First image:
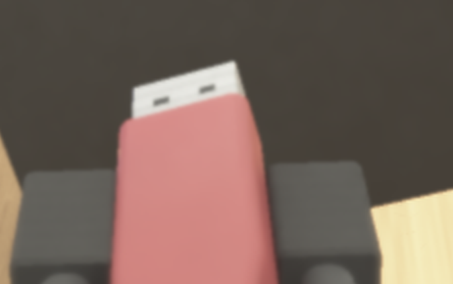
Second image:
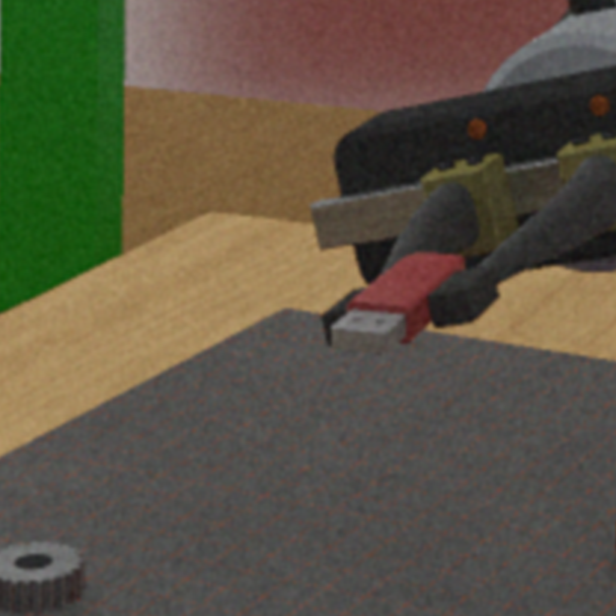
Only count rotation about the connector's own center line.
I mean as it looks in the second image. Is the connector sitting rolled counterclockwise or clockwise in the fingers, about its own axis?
clockwise
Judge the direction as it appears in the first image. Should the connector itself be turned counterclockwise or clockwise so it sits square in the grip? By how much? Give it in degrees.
clockwise, 14°
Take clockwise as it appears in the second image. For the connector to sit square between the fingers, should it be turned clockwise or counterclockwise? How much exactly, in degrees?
counterclockwise, 14°
